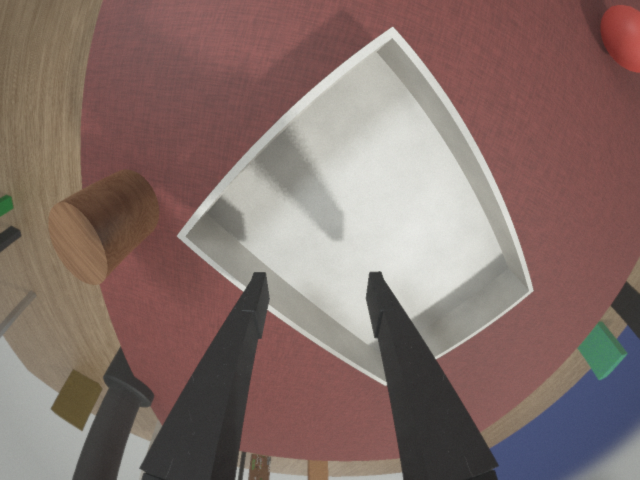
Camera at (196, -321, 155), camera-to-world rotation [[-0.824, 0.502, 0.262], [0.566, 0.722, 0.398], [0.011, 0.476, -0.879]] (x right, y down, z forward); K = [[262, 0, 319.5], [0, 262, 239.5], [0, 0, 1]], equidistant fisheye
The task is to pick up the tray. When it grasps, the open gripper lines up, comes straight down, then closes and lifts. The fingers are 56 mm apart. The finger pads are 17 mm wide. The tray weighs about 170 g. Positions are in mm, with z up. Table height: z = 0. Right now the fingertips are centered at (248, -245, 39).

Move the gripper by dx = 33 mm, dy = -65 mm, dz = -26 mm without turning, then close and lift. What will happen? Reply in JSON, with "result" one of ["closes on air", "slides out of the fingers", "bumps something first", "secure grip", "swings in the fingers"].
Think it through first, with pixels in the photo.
Open fingertips: (173, 214) and (255, 211)
Their height above the table: 14 mm
Way in: clear.
The fingers overlap it by 23 mm from their tips.
Width at the pads: 20 mm
Once gripped, the pads press on it about 15° from head-on.
Weight: about 170 g
Center of mass: (388, 250), 121 mm horizontally from the middle of where it's gripped
The pads can hold that.
Answer: {"result": "secure grip"}
